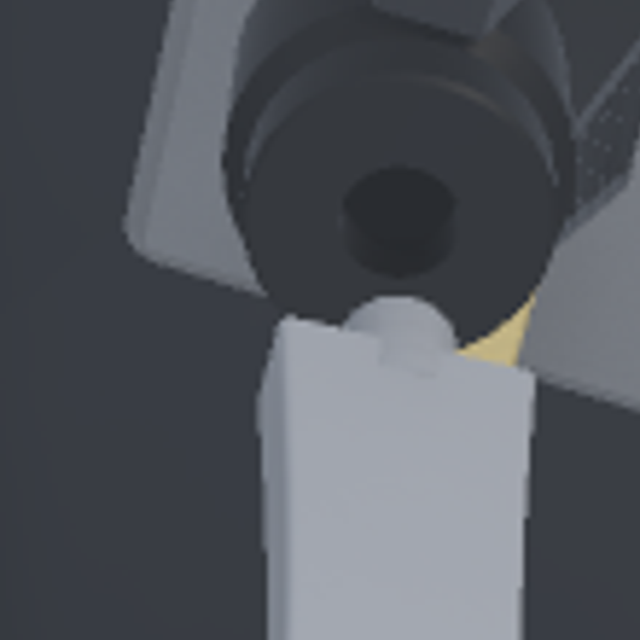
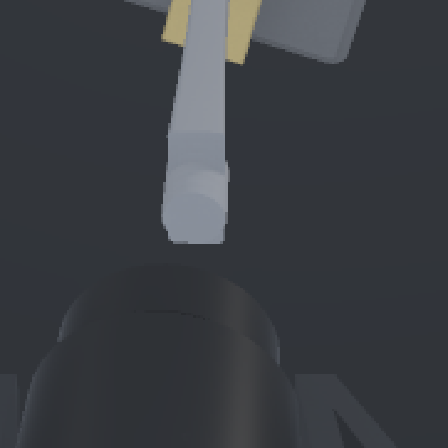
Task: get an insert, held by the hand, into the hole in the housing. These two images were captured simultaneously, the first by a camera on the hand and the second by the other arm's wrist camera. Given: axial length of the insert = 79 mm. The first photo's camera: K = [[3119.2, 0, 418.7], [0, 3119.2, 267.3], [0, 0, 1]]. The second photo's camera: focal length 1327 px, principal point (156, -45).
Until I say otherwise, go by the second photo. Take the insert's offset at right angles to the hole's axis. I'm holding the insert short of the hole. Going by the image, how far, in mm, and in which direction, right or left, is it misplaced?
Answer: 1.2 mm, right

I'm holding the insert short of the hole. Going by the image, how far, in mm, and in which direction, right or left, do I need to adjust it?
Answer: 1.2 mm, left

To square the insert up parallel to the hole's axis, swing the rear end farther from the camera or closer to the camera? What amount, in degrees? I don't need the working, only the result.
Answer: 0°
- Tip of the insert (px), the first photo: (397, 347)
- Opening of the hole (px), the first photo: (399, 222)
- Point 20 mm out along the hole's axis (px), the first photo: (398, 381)
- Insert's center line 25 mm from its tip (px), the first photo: (394, 595)
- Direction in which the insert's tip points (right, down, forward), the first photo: [0.00, -0.43, 0.90]
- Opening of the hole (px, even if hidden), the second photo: (168, 348)
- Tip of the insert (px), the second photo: (193, 218)
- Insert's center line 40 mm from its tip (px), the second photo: (209, 22)
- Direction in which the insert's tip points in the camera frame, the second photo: [-0.07, 0.43, -0.90]
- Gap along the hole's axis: 18.5 mm
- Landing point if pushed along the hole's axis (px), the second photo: (183, 352)
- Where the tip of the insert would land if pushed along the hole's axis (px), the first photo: (398, 202)

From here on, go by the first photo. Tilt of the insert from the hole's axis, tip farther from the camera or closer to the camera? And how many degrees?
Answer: 0°
